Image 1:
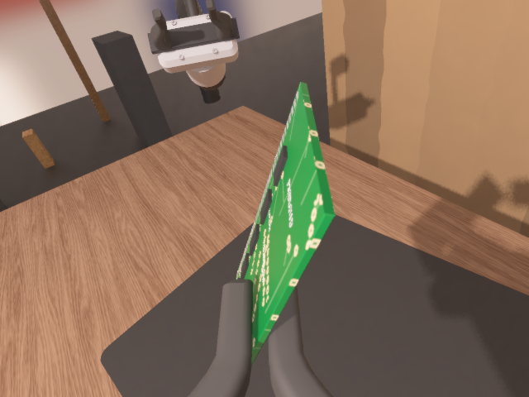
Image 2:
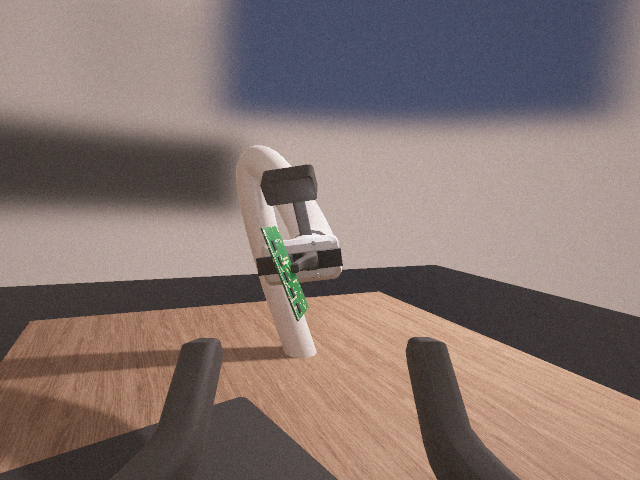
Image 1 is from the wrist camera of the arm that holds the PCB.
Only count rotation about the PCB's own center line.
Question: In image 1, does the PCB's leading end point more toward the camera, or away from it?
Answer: away
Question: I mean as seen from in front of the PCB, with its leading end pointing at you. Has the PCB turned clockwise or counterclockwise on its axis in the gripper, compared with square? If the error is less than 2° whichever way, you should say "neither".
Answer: counterclockwise
